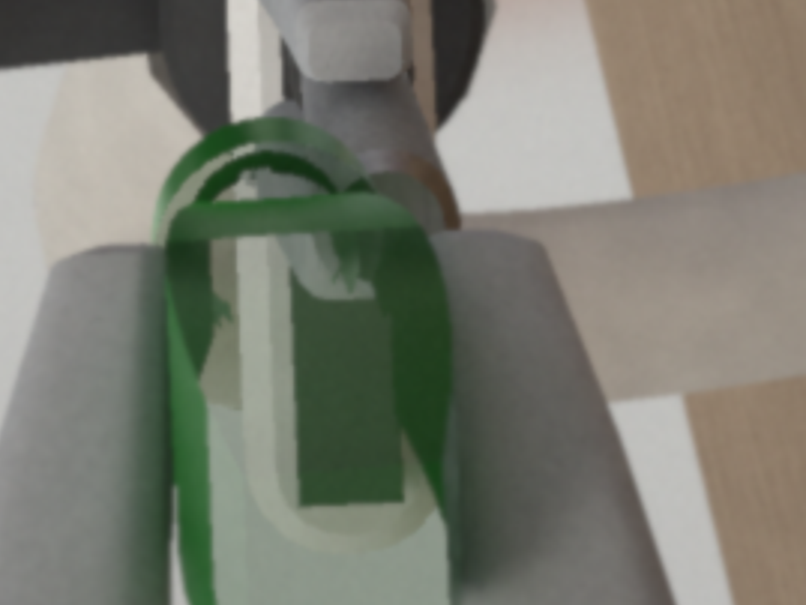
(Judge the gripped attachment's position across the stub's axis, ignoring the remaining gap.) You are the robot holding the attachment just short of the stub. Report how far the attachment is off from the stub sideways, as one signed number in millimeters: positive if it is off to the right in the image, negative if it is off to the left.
-9.3 mm
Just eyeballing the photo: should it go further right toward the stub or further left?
It should go further right.
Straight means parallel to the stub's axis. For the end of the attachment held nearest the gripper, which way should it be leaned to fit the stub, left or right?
left
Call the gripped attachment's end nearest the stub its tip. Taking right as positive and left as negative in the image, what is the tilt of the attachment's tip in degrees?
-4°
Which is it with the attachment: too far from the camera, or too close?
Too close to the camera, 1.2 mm.
